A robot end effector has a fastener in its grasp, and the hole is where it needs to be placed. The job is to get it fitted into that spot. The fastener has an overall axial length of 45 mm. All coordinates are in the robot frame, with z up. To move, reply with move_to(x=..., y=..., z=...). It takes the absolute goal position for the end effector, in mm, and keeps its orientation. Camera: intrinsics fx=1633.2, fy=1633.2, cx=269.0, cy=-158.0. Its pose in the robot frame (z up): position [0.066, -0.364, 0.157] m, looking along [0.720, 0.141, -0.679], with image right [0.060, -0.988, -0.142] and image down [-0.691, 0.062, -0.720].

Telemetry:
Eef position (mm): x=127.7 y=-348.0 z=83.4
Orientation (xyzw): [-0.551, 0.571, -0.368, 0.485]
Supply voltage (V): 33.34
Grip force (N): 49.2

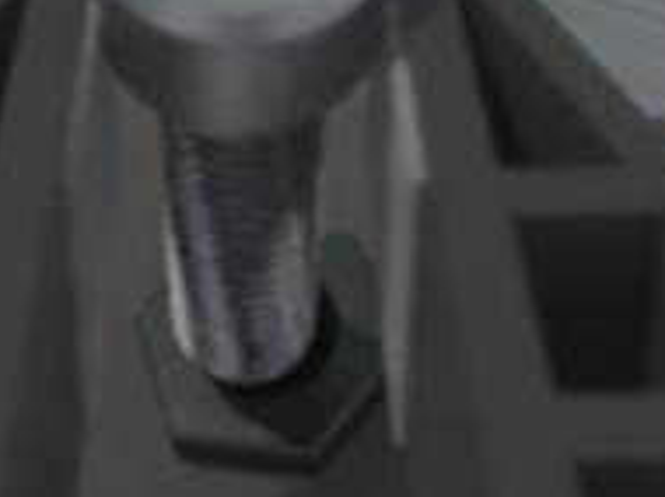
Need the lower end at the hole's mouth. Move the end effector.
move_to(x=129.1, y=-348.9, z=79.4)

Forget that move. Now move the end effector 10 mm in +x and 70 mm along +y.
move_to(x=137.7, y=-278.0, z=83.4)
